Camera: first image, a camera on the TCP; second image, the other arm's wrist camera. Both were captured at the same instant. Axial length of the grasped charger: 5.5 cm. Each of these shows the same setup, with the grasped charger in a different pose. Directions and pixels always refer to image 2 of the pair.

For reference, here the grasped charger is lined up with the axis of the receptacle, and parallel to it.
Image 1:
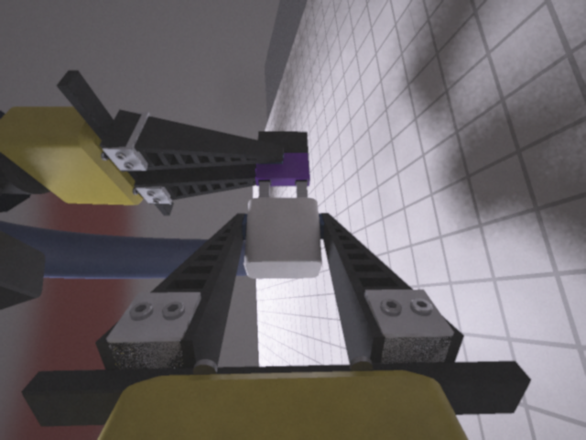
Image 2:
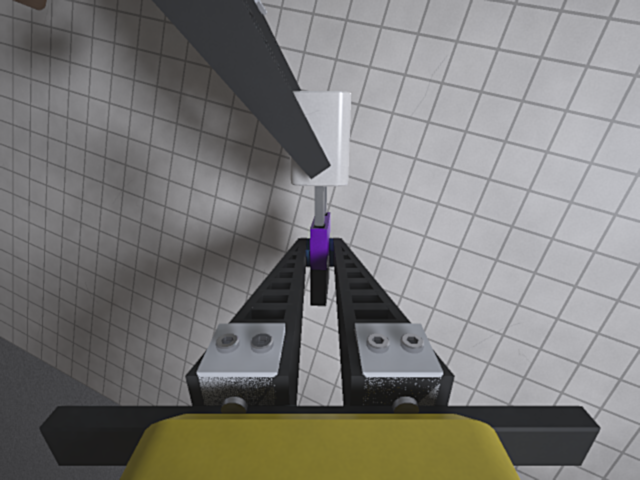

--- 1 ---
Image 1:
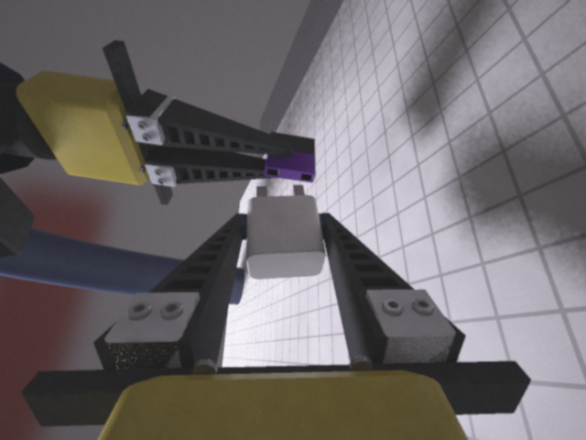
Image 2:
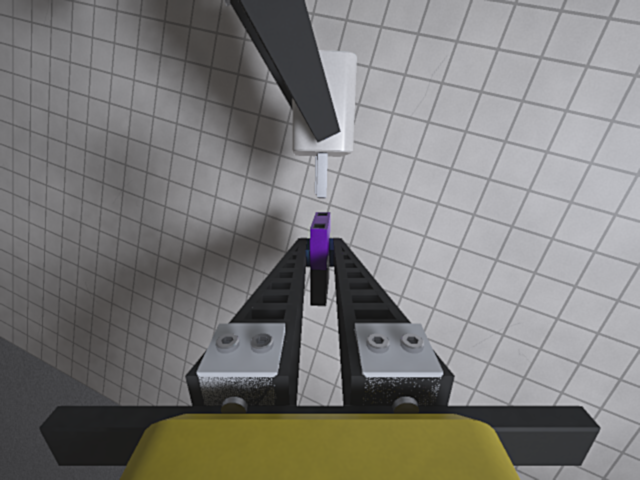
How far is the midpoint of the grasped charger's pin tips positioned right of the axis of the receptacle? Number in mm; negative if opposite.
-0.7
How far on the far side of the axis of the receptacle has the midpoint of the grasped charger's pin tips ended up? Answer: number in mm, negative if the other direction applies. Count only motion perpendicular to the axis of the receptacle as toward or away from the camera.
-5.6
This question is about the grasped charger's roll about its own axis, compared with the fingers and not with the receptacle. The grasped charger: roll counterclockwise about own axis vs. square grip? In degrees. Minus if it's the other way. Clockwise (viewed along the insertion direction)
-1
